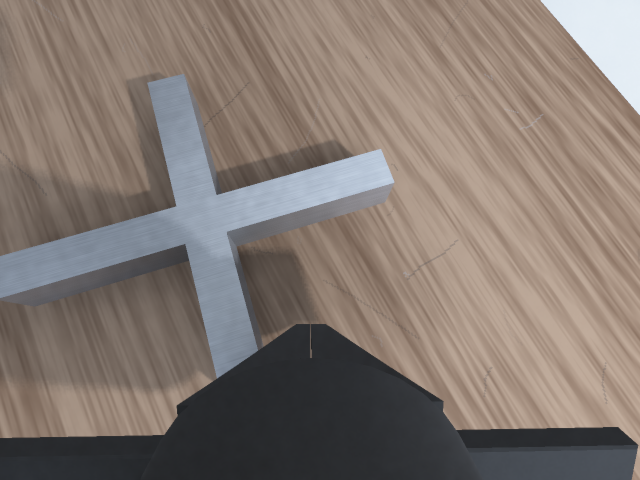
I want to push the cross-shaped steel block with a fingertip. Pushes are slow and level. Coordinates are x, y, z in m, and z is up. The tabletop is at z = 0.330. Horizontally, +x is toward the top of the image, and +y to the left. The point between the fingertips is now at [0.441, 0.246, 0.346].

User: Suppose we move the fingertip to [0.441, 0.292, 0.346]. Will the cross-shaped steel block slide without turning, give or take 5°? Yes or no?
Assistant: No
